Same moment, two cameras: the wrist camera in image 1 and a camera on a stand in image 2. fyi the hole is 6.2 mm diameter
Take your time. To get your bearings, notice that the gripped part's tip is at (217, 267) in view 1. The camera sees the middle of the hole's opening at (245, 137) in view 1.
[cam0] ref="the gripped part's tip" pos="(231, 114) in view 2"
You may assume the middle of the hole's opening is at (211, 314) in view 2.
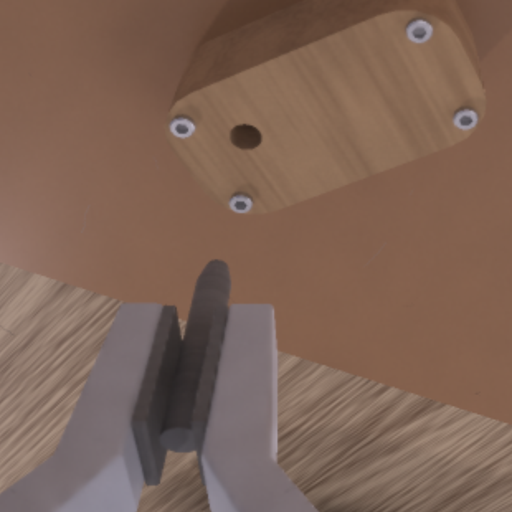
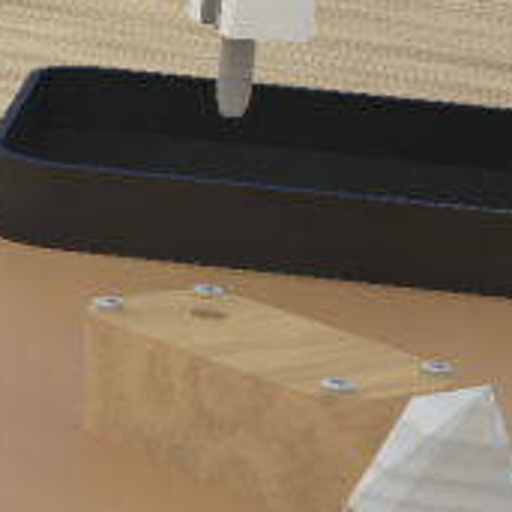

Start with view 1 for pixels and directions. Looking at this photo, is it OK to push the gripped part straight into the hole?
Yes. It's lined up and straight, so push it straight in.
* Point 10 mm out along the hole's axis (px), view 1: (237, 172)
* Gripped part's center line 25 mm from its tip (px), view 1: (185, 418)
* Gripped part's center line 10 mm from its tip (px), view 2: (238, 50)
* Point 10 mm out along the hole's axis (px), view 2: (217, 252)
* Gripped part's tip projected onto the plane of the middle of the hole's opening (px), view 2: (210, 314)
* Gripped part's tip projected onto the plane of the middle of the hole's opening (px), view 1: (245, 137)

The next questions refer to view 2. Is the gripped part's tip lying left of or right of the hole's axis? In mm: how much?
Left, 0.1 mm
